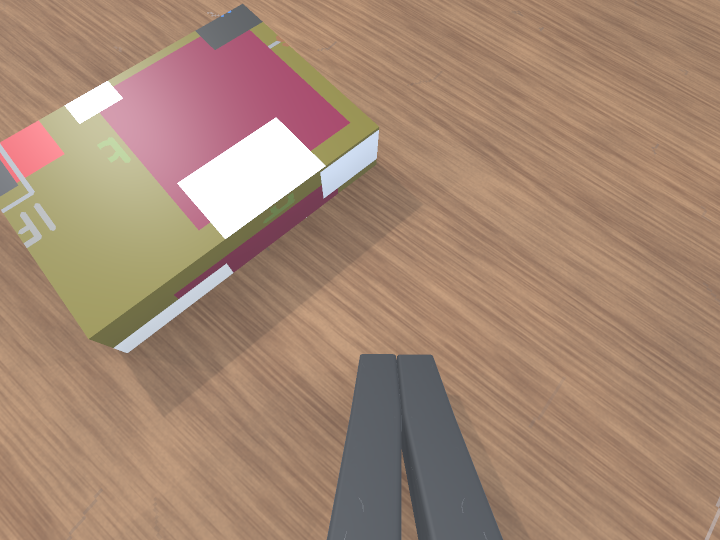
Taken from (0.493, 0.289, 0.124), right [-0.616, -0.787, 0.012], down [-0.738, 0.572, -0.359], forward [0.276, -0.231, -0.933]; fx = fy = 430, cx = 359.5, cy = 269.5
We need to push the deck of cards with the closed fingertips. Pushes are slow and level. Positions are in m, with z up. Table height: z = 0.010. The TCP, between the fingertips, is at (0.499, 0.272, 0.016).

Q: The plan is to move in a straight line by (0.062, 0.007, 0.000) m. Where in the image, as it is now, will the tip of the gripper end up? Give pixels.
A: (236, 209)

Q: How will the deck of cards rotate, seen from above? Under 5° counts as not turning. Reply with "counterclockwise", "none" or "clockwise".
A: none

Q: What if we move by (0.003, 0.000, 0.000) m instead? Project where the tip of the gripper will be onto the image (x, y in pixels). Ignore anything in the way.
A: (387, 359)

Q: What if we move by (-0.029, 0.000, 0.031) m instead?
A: (527, 487)
